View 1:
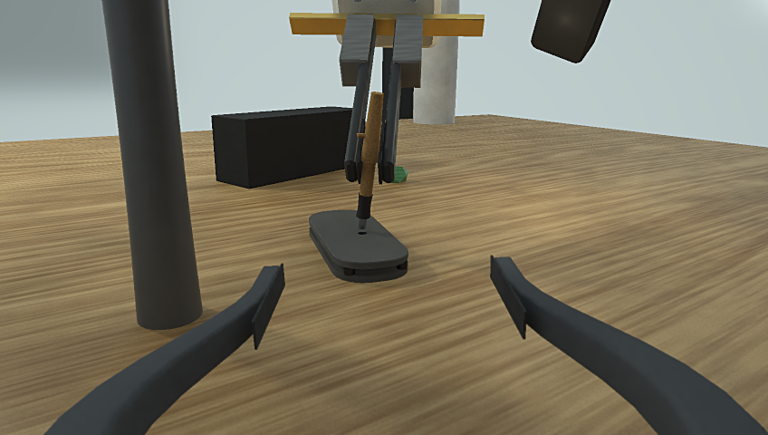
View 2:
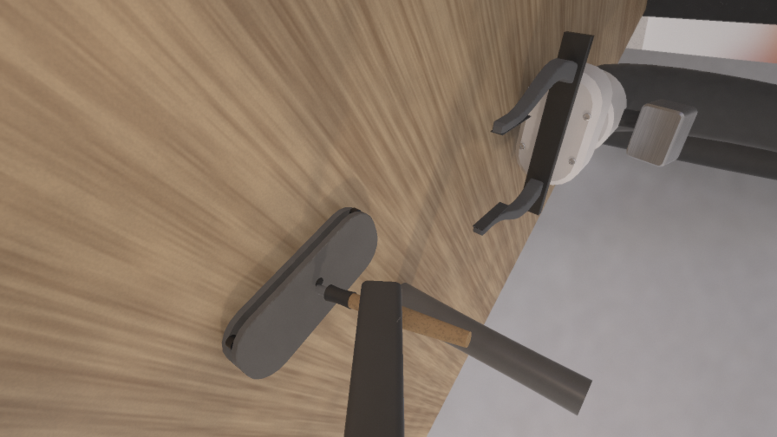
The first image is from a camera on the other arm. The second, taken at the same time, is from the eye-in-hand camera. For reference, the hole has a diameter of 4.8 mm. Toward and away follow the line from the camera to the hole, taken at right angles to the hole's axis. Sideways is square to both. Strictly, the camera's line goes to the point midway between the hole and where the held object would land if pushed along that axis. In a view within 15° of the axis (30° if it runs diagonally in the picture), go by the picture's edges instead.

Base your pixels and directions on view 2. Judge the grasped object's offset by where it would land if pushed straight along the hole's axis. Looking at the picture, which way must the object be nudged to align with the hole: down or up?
Up
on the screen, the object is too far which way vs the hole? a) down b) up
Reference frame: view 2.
a
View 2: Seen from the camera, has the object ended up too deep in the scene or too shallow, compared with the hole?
Too shallow
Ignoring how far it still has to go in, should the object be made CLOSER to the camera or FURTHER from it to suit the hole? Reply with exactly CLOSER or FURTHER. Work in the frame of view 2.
FURTHER
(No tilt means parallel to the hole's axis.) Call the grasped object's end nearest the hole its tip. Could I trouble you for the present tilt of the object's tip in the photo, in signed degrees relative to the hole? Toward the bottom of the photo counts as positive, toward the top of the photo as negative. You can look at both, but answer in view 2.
+9.6°
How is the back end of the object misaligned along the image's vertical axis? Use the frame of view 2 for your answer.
Tilted up
